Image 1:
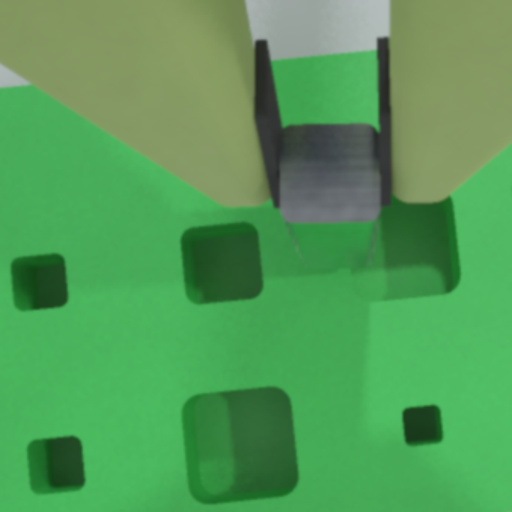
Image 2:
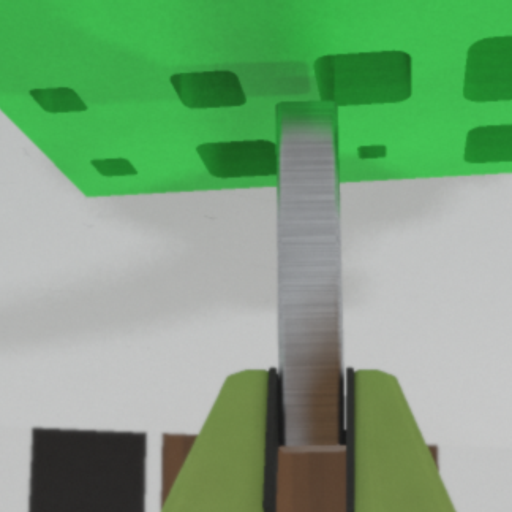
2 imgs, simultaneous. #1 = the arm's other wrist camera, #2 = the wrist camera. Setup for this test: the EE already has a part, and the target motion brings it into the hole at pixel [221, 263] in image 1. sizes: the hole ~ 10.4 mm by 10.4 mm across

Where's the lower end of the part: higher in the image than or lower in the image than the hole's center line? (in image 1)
Higher
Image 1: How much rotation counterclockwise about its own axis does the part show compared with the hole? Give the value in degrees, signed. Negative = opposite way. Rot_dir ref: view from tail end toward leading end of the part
-5
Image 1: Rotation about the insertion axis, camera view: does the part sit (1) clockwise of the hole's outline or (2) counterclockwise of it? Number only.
1
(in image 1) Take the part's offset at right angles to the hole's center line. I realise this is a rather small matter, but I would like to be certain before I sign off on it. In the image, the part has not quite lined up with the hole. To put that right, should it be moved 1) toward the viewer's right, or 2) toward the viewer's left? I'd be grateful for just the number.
2
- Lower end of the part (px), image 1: [336, 233]
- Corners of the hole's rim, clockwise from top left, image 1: [178, 228], [257, 220], [264, 297], [186, 306]
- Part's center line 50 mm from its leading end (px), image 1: [329, 172]
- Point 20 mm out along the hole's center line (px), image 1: [205, 248]
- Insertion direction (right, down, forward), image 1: [-0.02, 0.07, 1.00]
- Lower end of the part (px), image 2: [307, 116]
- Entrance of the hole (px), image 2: [209, 90]
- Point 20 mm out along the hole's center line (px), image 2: [208, 212]
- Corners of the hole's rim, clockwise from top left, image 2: [166, 74], [234, 69], [248, 105], [185, 109]
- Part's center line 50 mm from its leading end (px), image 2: [313, 448]
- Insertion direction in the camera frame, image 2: [-0.02, -0.98, 0.18]
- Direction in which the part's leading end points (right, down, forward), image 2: [-0.02, -0.98, 0.18]
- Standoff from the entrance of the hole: 6.4 mm
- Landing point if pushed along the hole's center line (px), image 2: [307, 77]
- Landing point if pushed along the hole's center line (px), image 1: [337, 238]
